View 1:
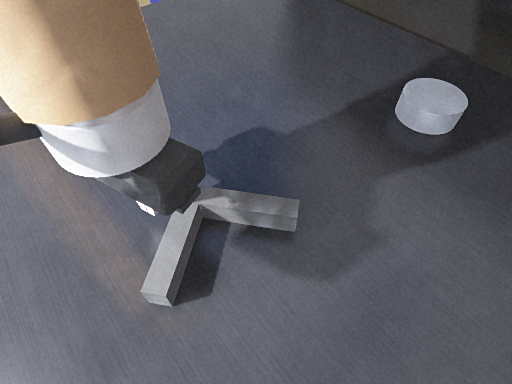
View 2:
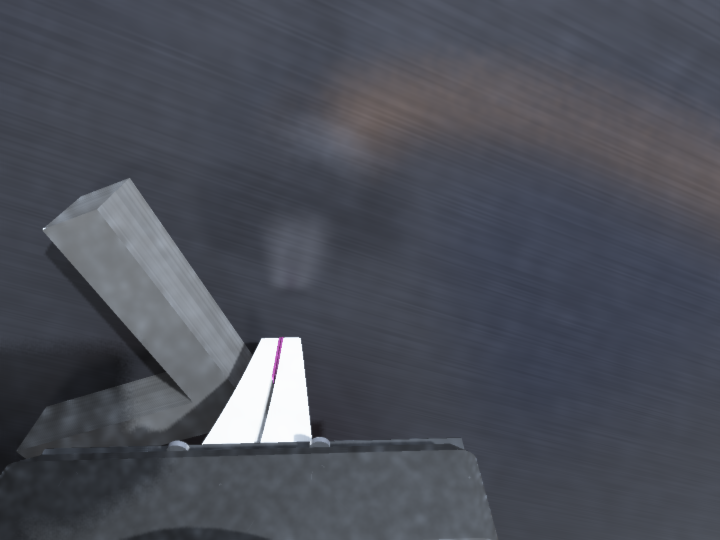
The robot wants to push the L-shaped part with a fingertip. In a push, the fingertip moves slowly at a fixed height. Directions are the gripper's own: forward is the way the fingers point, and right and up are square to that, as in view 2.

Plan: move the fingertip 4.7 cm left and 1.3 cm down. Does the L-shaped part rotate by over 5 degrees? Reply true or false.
false
